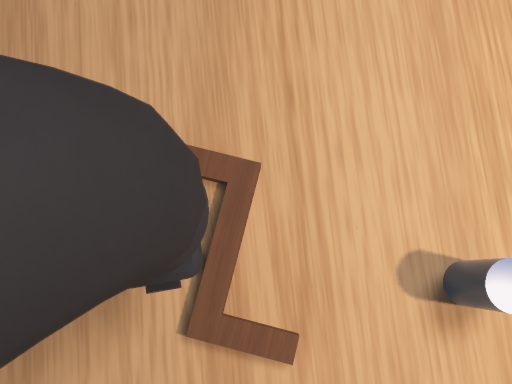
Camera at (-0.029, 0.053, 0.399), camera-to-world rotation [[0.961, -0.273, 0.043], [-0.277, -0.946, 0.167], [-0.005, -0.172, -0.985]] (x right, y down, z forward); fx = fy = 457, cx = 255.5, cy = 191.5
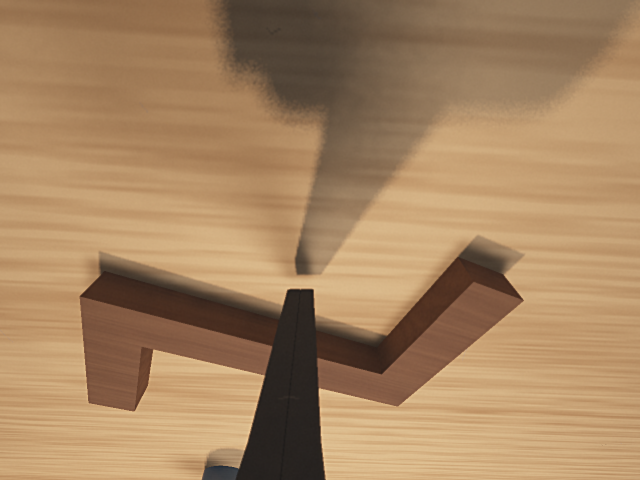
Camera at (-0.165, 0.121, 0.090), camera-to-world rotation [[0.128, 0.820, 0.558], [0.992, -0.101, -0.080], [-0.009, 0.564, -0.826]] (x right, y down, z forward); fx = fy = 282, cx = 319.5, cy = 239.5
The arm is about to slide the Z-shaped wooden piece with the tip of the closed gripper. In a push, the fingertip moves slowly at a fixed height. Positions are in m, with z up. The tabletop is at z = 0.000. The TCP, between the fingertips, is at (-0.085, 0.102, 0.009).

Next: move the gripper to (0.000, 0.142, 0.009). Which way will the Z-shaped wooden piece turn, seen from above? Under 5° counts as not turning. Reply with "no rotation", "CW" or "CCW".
CW

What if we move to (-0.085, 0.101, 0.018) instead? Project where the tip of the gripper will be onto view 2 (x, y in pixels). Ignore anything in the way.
(297, 311)

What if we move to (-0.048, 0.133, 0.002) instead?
(377, 332)

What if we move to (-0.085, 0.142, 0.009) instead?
(401, 285)
